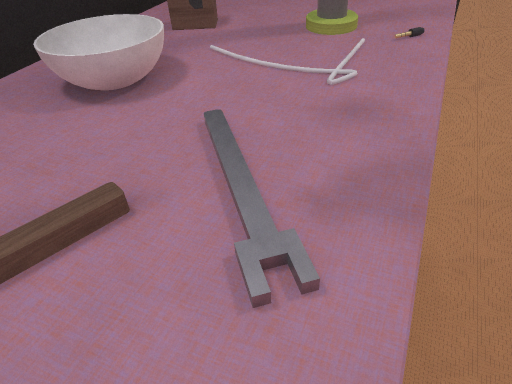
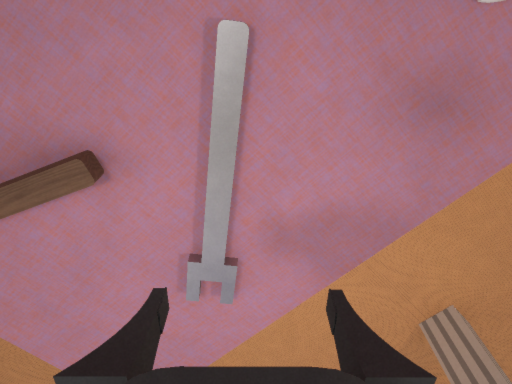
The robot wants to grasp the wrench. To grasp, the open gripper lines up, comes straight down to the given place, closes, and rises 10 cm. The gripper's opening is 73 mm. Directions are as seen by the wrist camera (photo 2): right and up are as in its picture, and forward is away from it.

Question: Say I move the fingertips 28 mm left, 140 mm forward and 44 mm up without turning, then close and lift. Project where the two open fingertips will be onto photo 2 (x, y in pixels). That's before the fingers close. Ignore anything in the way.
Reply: [177, 197] and [261, 198]

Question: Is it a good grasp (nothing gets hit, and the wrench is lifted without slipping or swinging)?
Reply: Yes

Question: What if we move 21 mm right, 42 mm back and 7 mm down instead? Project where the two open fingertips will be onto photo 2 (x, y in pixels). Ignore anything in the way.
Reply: [198, 358] and [414, 359]

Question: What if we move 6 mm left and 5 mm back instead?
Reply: [151, 301] and [315, 302]

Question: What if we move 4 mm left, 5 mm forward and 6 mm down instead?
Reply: [163, 307] and [317, 308]
